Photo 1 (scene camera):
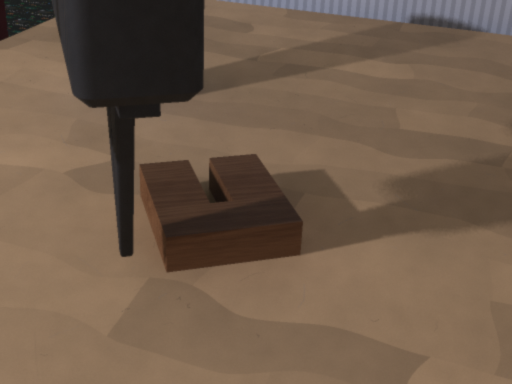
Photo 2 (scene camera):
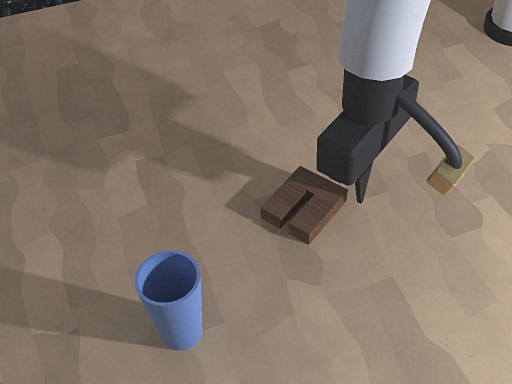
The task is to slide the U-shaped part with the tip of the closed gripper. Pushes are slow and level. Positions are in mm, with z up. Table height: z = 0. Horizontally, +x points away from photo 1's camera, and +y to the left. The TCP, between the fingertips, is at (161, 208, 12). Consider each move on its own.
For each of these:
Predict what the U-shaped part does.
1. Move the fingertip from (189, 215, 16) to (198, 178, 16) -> It slides, and turns counterclockwise by about 10° (seen from above).
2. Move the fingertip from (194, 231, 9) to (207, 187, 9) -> It slides along with almost no turn.
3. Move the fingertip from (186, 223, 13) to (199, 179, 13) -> It slides, and turns counterclockwise by about 5° (seen from above).
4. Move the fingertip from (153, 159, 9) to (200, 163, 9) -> It slides along with almost no turn.
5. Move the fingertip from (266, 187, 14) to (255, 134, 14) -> It slides, and turns clockwise by about 15° (seen from above).
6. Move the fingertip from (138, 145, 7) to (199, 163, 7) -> It slides along with almost no turn.
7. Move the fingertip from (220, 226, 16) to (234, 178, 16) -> It slides, and turns clockwise by about 25° (seen from above).
